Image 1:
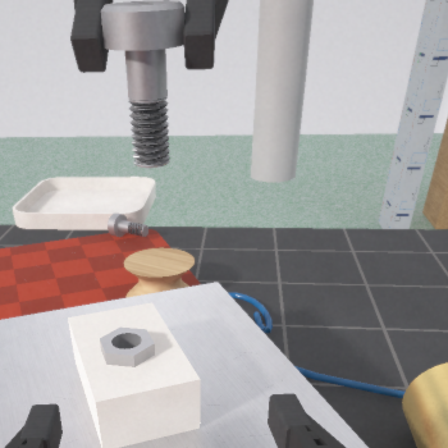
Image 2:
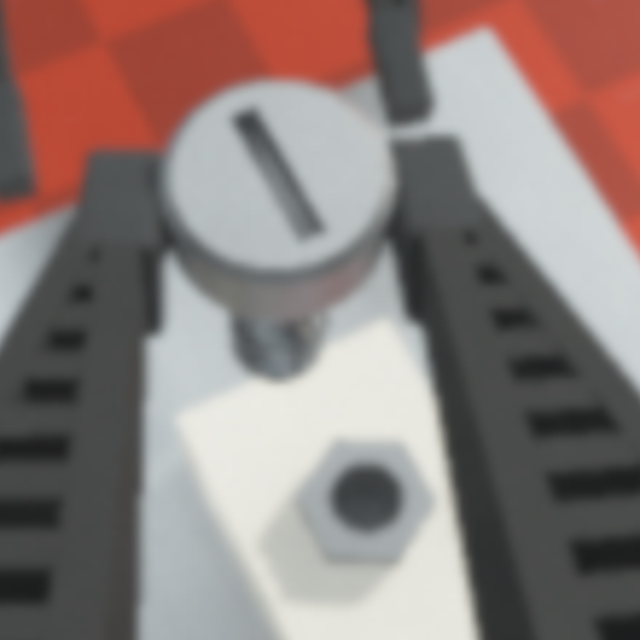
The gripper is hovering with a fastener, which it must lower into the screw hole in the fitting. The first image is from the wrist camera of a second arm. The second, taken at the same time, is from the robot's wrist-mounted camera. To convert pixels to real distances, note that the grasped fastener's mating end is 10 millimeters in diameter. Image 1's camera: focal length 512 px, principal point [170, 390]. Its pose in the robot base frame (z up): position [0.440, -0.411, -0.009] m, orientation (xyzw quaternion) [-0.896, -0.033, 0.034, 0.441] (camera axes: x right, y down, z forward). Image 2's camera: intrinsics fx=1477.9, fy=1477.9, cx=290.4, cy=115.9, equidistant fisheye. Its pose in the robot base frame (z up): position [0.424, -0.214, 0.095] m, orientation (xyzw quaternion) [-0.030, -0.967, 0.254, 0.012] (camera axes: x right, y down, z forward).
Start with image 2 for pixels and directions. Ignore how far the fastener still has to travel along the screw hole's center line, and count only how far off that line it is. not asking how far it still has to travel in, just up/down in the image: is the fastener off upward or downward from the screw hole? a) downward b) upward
b
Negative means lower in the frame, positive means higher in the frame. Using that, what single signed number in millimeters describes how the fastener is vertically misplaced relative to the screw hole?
+1 mm
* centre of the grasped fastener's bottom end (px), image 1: [151, 162]
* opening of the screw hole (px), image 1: [126, 340]
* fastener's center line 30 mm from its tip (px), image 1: [143, 24]
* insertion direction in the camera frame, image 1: [0.03, 0.79, 0.61]
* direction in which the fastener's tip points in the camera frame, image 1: [0.04, 0.77, 0.64]
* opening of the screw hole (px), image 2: [366, 497]
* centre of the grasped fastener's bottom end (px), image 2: [277, 340]
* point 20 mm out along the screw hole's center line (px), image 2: [376, 456]
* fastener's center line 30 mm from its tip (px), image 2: [277, 196]
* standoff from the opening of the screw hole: 57 mm
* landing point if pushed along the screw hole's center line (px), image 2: [277, 488]
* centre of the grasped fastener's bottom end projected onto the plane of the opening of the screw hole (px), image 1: [161, 344]
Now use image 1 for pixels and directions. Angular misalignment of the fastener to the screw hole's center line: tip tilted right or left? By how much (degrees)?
0 degrees
